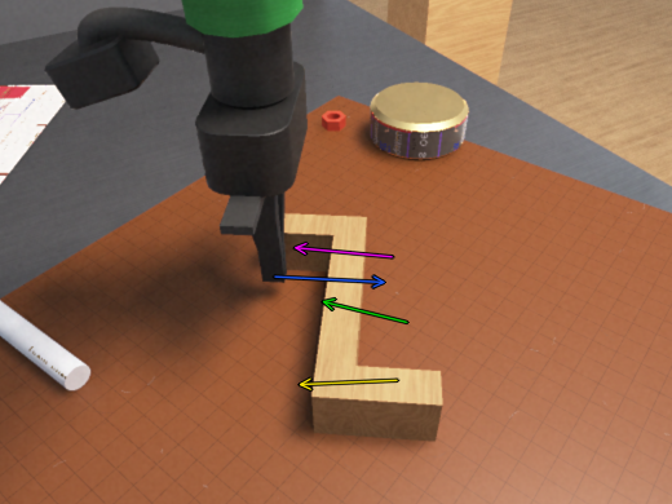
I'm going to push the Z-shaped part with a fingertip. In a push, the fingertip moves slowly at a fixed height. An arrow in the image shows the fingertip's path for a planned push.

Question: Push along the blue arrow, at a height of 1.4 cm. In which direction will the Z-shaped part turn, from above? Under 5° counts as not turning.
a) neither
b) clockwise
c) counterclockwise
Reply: b
